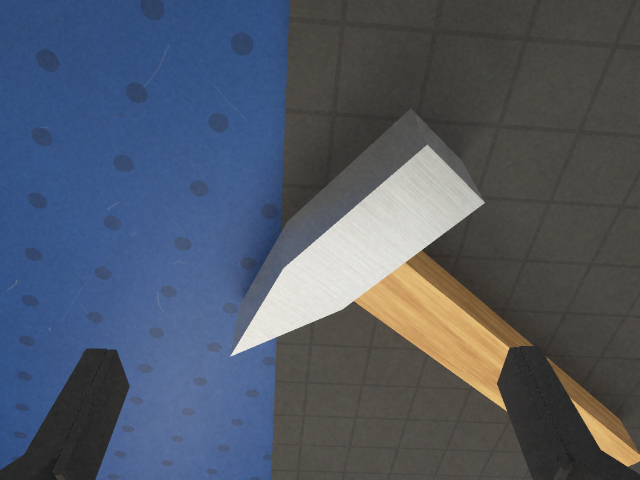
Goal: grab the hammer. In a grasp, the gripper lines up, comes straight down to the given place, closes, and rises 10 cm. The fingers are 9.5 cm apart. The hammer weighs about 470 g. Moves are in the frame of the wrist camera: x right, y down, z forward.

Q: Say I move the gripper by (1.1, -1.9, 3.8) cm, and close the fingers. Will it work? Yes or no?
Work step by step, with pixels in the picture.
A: Open fingertips: (203, 278) and (491, 277)
Their height above the table: 2.2 cm
Way in: clear.
The fingers overlap it by 0.4 cm from their tips.
Width at the pads: 3.9 cm
Once gripped, the pads press on it about 5° from head-on.
Weight: about 470 g
Center of mass: (369, 253), 1.7 cm horizontally from the middle of where it's gripped
The pads can hold that.
Answer: Yes

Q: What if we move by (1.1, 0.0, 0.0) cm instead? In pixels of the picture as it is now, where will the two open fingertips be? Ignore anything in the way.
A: (169, 367) and (547, 365)

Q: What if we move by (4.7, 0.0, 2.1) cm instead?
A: (314, 348) and (634, 346)

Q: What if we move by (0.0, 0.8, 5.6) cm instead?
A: (186, 348) and (444, 347)

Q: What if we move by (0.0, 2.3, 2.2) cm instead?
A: (154, 426) and (474, 423)

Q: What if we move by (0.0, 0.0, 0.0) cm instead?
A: (125, 367) and (503, 365)

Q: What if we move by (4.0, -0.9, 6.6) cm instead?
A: (296, 298) and (540, 297)

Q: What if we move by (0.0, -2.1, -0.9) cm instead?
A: (107, 286) and (517, 284)
